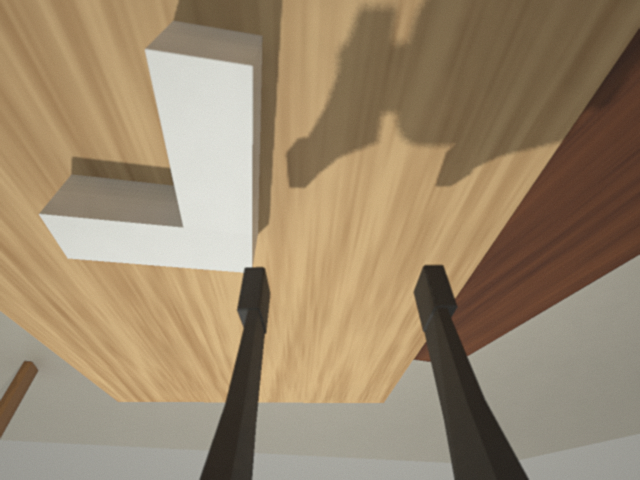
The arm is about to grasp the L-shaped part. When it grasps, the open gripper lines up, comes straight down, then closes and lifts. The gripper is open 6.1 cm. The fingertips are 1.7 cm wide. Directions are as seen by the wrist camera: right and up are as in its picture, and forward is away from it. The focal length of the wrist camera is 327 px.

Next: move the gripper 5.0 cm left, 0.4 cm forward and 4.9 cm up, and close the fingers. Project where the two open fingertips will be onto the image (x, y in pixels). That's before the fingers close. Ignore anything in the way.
(151, 164) and (296, 162)

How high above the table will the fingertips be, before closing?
1.1 cm

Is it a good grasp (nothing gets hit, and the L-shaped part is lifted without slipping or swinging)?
Yes

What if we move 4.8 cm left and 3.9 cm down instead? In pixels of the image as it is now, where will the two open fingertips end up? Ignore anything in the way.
(151, 375) and (300, 373)

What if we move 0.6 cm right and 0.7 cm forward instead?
(284, 278) and (426, 277)

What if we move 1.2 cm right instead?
(296, 280) and (445, 278)

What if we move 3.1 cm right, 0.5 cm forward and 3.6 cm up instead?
(344, 194) and (488, 193)

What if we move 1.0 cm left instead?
(243, 280) and (392, 278)

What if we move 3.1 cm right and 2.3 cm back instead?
(349, 289) and (529, 287)
